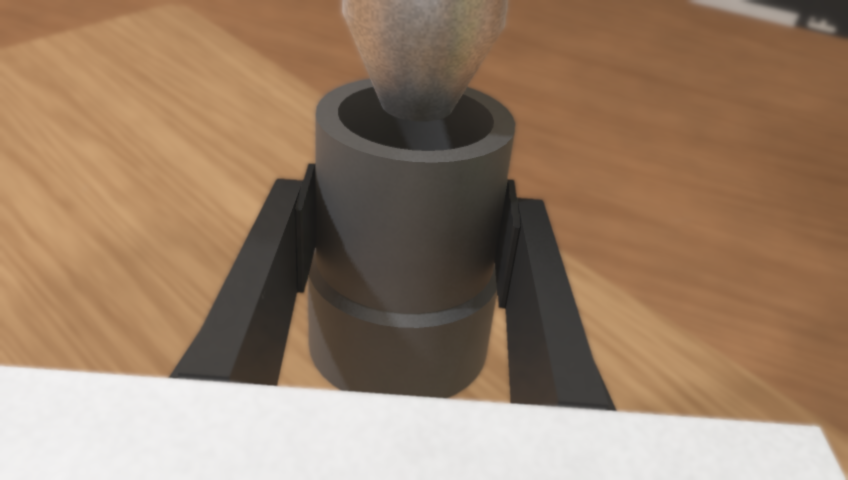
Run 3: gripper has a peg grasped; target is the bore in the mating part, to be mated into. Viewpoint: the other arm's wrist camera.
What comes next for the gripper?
It's lined up and straight, so slide it straight in.
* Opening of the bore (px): (416, 114)
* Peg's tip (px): (417, 106)
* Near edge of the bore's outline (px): (413, 150)
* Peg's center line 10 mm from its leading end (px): (421, 47)
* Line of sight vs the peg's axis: 66°
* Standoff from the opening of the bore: 0.16 cm
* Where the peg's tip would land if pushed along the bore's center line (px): (416, 114)
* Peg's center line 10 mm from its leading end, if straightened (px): (421, 47)
